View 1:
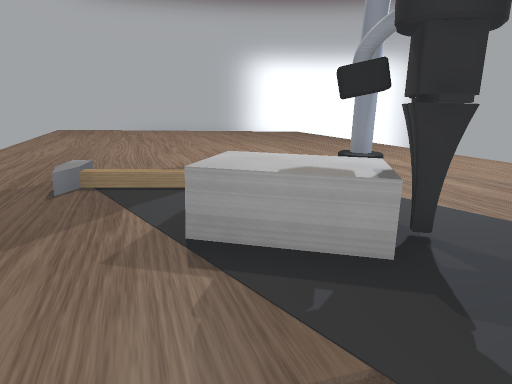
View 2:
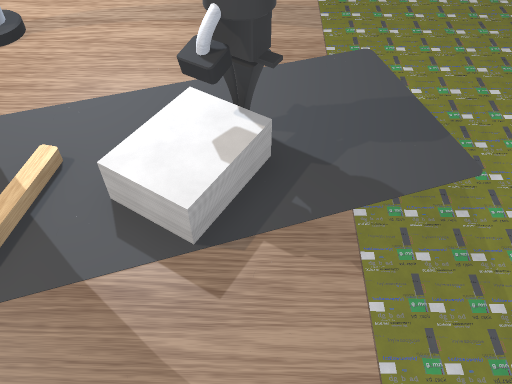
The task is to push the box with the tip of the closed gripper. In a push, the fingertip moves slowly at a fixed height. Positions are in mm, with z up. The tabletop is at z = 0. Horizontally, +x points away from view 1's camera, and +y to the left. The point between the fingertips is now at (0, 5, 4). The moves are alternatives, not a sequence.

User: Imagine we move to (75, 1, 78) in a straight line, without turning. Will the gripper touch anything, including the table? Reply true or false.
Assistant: false

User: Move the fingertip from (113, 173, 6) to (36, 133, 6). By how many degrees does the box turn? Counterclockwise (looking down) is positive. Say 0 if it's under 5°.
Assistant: 22

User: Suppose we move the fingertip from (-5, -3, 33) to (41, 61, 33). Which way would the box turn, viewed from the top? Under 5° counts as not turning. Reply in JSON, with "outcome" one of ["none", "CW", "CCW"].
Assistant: {"outcome": "CCW"}

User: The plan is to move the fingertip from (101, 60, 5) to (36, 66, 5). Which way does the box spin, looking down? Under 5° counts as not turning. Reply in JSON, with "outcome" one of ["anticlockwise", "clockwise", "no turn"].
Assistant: {"outcome": "clockwise"}

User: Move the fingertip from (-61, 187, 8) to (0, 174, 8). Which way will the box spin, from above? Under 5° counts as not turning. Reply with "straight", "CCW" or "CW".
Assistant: CW

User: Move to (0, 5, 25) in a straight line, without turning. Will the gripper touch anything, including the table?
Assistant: No

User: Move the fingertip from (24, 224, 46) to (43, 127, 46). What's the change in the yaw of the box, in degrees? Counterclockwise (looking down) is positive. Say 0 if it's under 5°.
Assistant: -12

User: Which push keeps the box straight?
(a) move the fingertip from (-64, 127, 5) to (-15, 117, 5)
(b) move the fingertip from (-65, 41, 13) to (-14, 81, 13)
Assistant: (a)

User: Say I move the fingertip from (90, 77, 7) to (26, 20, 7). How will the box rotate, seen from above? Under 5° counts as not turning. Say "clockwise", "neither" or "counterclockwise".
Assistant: clockwise

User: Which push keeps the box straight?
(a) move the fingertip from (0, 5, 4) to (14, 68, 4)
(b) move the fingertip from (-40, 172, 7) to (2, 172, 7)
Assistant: (a)
